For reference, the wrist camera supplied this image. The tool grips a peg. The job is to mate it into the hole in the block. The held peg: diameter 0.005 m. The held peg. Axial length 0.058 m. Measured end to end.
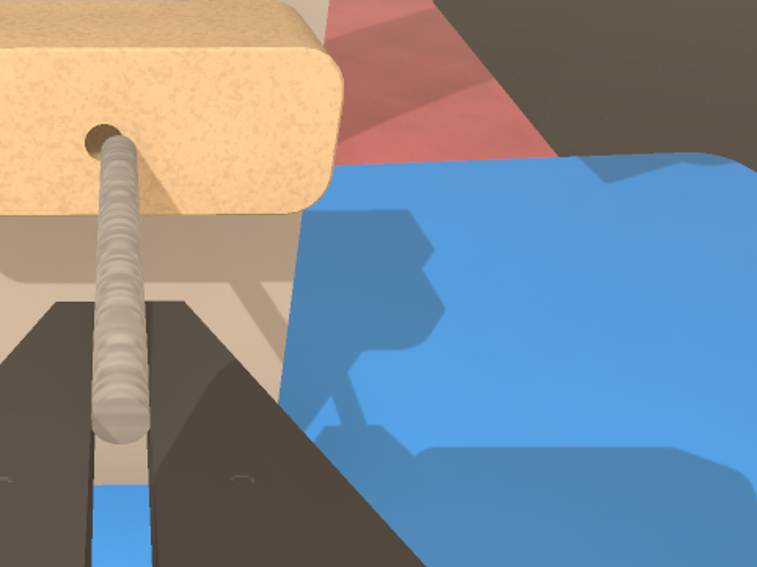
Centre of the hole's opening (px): (104, 143)
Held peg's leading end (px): (118, 152)
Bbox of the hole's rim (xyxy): [84, 124, 123, 161]
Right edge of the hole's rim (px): (124, 143)
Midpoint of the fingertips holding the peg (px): (119, 318)
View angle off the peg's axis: 22°
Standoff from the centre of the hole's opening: 0 mm
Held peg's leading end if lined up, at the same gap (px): (104, 143)
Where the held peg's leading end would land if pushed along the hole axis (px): (118, 152)
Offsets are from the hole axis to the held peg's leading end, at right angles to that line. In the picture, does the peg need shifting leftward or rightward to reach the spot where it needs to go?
It needs shifting leftward.
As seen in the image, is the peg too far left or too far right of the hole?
Too far right
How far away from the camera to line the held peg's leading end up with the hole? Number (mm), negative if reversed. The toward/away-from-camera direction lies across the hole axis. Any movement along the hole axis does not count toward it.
-1
